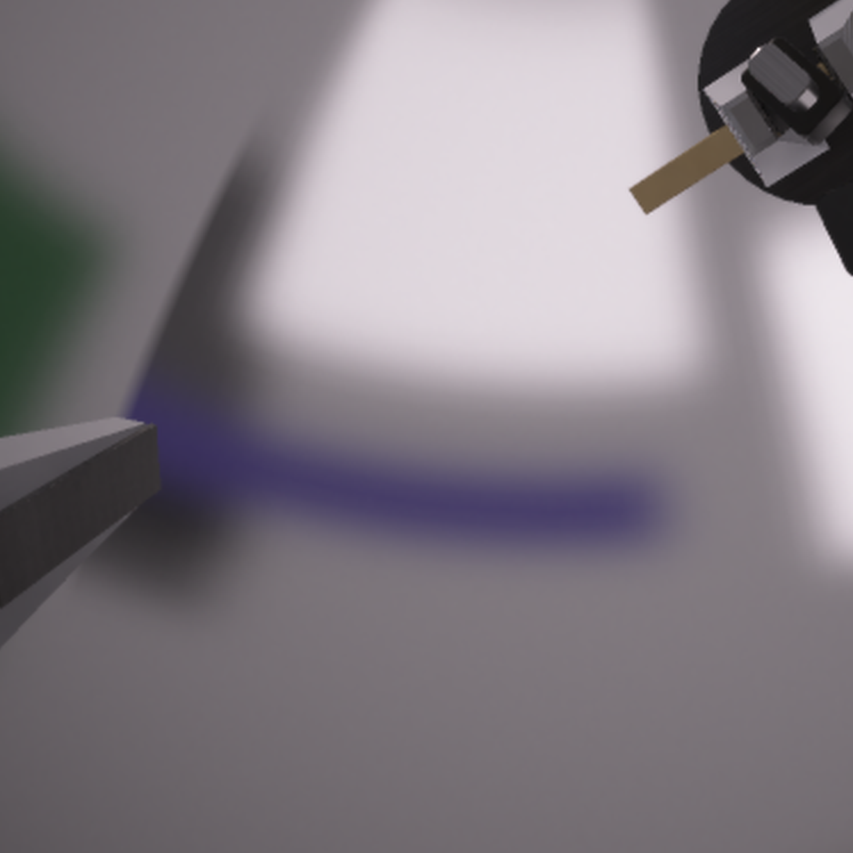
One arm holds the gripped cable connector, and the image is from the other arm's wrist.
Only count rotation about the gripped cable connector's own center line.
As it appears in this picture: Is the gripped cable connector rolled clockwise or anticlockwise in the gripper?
Anticlockwise

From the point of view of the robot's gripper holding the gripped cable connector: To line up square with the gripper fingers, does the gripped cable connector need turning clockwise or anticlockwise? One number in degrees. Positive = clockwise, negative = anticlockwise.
-16

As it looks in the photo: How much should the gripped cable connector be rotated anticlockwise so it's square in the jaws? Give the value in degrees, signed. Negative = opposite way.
-16

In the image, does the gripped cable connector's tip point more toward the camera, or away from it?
Toward
